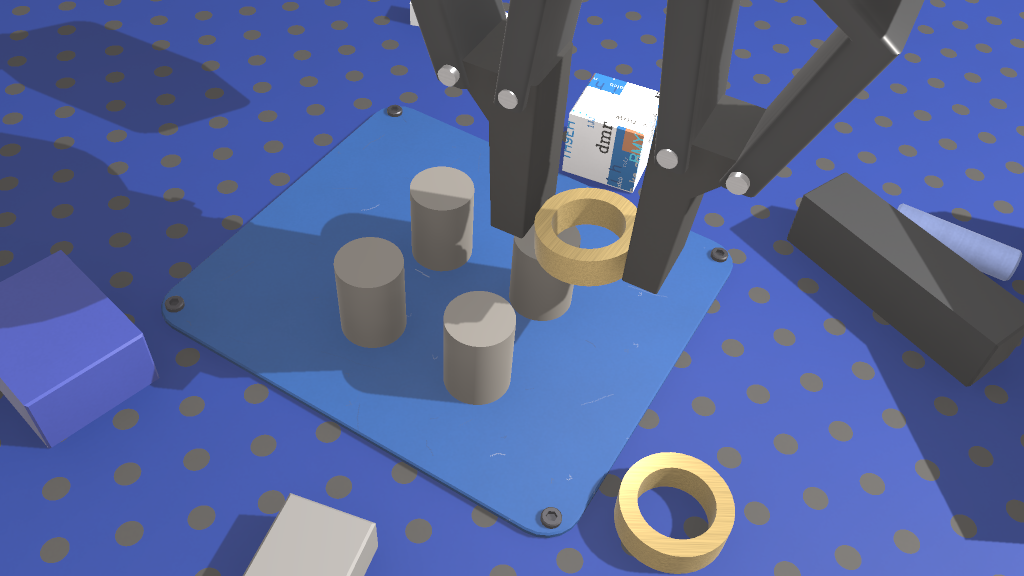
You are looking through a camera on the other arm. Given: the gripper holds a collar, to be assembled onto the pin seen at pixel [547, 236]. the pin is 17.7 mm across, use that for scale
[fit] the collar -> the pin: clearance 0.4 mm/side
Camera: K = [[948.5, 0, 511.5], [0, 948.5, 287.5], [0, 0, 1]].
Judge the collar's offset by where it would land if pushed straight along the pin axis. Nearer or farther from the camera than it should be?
nearer
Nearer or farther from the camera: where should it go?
farther
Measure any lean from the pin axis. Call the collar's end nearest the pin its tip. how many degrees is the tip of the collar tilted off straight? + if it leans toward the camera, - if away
+1.8°
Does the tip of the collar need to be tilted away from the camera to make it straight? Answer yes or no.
yes
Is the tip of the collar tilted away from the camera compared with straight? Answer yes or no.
no
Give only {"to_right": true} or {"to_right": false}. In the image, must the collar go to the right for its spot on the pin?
{"to_right": false}
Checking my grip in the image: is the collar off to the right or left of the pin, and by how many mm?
Right, 10.8 mm
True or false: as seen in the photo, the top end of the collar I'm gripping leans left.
True
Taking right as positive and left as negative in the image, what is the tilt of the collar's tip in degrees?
5.0°
